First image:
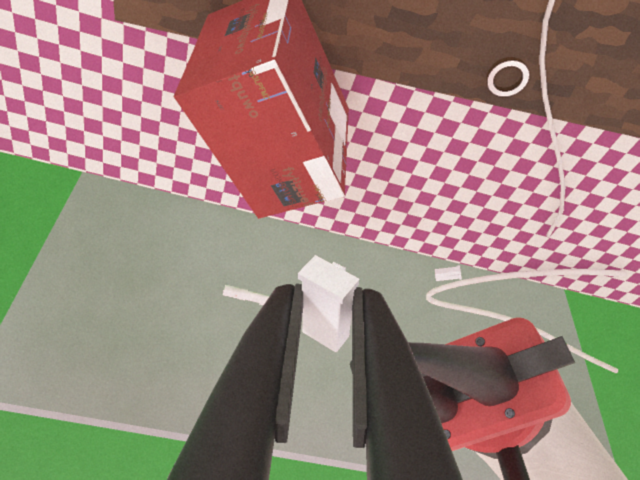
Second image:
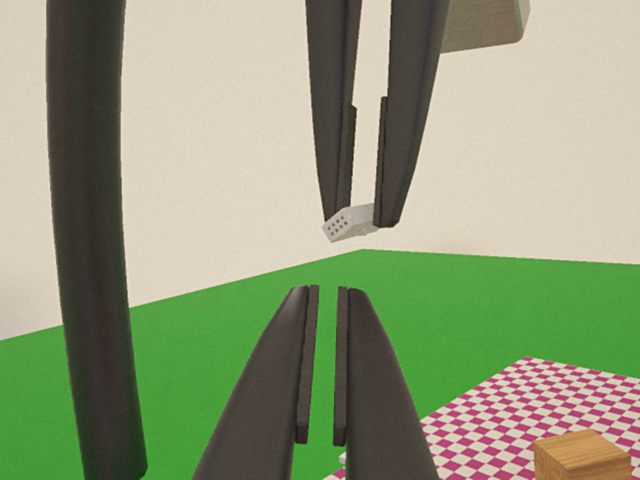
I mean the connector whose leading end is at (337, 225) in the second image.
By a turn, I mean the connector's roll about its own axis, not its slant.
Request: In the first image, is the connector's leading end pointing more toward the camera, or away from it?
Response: Away
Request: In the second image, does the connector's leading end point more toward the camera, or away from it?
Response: Toward
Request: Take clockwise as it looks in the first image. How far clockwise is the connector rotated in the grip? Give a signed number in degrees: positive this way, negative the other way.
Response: 32
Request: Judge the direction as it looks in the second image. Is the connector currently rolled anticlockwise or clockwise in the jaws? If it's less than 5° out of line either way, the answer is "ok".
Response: Anticlockwise
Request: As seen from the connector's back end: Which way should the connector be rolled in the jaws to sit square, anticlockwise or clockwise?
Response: Anticlockwise
